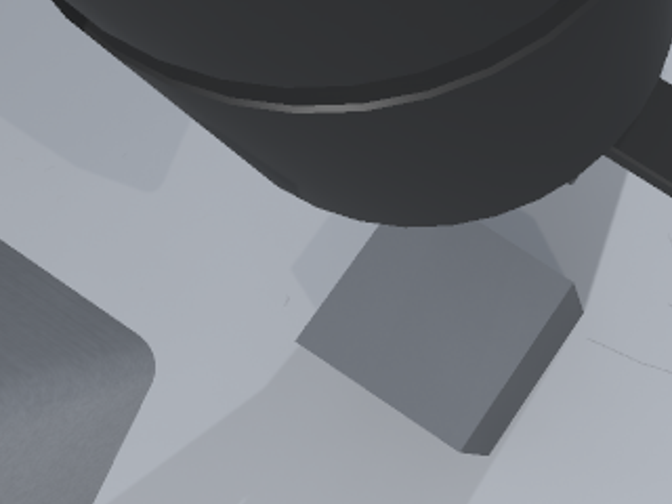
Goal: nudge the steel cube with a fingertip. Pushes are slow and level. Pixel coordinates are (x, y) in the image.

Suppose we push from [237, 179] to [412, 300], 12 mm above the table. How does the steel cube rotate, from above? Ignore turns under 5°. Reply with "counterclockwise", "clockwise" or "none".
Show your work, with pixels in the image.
In the image, it goes mostly right.
The center of mass is at [452, 325]. Projected to the push's height, it's at [457, 329].
The push's line passes through the center of mass.
Pushing right, through the center of mass, slides it with almost no turn.
Answer: none
